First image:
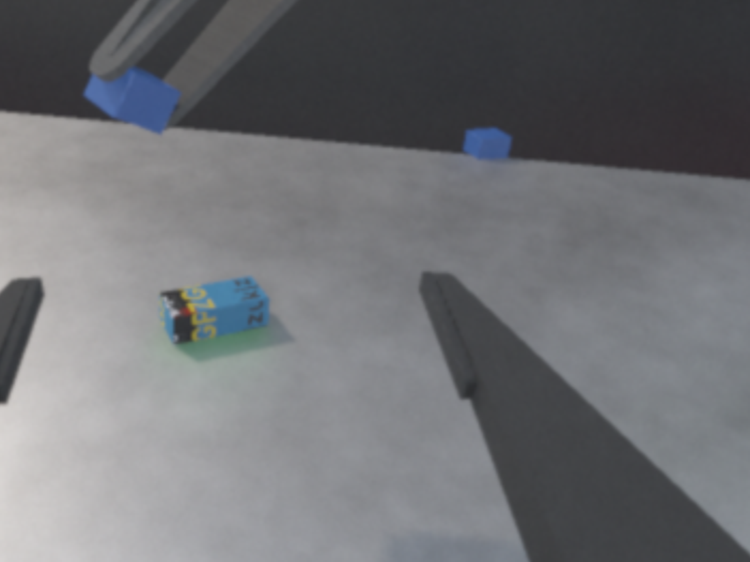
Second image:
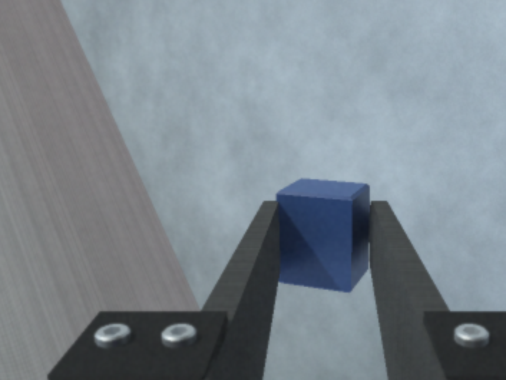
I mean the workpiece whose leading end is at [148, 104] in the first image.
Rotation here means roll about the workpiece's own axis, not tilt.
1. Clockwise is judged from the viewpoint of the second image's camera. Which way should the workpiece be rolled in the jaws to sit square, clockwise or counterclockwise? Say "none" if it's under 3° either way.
Counterclockwise

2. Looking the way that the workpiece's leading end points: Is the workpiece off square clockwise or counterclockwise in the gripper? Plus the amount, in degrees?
Clockwise, 20°

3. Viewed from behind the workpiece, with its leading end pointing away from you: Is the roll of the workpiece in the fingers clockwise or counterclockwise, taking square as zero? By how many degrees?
Clockwise, 20°

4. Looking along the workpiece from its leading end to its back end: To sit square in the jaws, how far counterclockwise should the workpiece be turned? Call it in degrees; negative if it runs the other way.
-20
